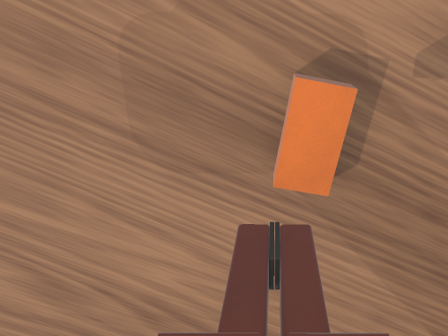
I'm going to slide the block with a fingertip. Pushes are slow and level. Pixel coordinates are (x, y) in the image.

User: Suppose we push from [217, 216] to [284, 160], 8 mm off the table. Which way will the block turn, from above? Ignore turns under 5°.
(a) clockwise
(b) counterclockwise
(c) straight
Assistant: b
